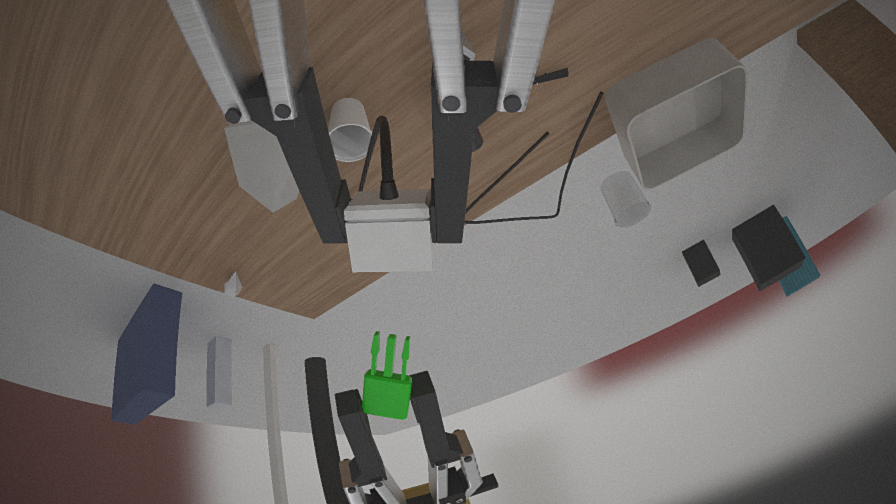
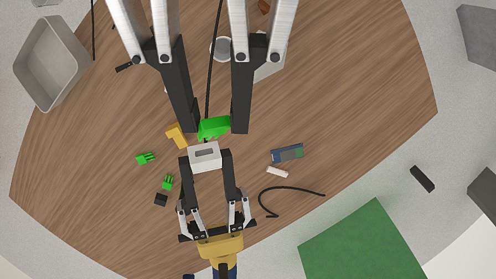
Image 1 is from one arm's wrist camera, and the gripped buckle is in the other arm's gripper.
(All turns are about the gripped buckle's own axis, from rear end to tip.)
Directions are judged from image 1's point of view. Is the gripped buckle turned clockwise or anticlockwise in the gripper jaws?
Clockwise

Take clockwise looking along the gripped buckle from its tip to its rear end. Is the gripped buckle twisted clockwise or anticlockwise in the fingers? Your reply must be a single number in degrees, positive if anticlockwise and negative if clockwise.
-17

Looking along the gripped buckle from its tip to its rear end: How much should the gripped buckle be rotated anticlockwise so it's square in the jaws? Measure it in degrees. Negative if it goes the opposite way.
17

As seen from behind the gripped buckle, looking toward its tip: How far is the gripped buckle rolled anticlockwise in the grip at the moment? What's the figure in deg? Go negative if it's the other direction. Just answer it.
17
